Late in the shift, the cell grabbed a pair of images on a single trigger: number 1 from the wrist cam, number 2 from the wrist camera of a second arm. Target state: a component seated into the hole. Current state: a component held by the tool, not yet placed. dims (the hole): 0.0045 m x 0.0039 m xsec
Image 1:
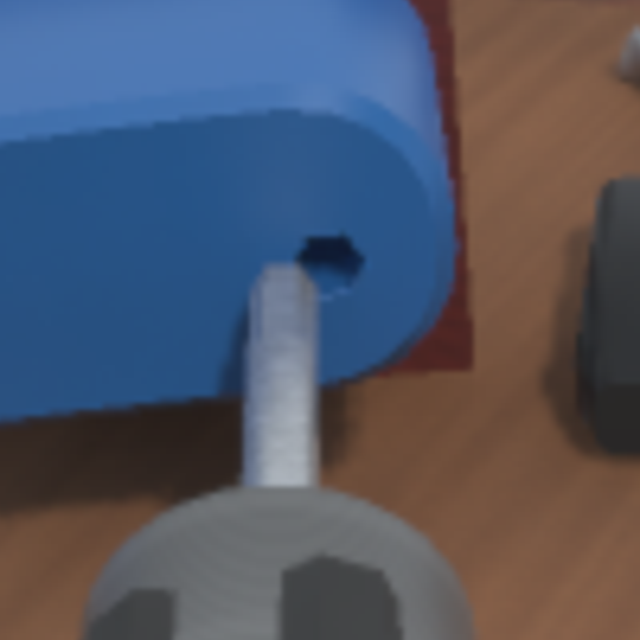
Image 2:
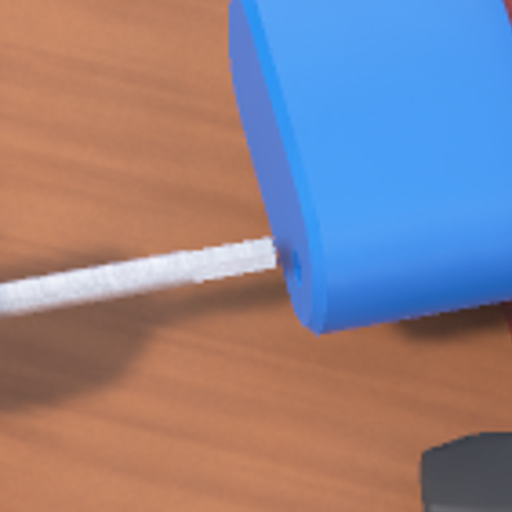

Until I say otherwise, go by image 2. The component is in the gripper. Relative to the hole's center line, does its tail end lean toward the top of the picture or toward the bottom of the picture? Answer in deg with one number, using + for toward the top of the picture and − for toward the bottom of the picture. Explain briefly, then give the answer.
Leading end at (274, 252)
20 mm back along its center line: (106, 282)
If it were straight, that would be at (106, 282)
The difference has a component of 0.0 px toward the bottom of the picture
At about 8.66 px/mm, that's 0.0 / 8.66 = 0.0 mm
Its tail end leans asin(0.0 / 20) = 0° that way
So: 0
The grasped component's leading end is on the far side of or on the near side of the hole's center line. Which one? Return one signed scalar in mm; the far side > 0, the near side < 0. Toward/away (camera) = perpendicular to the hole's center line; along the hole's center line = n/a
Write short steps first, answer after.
Image 2: leading end at (274, 252), hole at (297, 267)
Image 1: leading end at (283, 289), hole at (328, 266)
Let g be the gap along the axis, d the offset away from image 2's camera, and s the offset downward in image 2
s ≈ -2.2 mm
In image 2 it looks 2.4 mm out along the axis: 0.98 g + 0.18 d = 2.4
In image 1 it looks 1.3 mm out along the axis: 0.43 g + 0.8 d + 0.41 s = 1.3
Solving: g = 2.2 mm, d = 1.6 mm
So: 1.6
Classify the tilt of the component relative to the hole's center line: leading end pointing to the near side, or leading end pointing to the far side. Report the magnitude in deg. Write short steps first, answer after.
If it were straight, the component would be seen about 80° from end-on
It's seen about 80° from end-on
Its tail end leans 80 - 80 = 0°
So: 0°
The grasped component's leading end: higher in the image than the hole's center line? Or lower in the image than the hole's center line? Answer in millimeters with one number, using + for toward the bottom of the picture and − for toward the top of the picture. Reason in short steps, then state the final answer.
Leading end at (274, 252), hole at (297, 267)
Gap along the axis ≈ 2.1 mm
Pushed straight in, it lands at (291, 249)
Its miss has a component of 19.1 px toward the top of the picture
Scale that way ≈ 8.63 px/mm
Offset = 19.1 / 8.63 = 2.2 mm
So: -2.2
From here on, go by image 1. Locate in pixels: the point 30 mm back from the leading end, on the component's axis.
(278, 552)
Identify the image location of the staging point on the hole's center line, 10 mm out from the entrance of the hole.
(329, 339)
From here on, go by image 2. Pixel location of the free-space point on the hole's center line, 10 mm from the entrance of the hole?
(213, 282)
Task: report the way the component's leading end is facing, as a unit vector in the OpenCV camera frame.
[0.98, -0.18, 0.07]
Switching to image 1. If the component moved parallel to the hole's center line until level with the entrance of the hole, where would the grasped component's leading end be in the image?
(284, 274)
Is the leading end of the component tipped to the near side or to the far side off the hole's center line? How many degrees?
0°
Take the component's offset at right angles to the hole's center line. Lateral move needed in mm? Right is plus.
2.7 mm
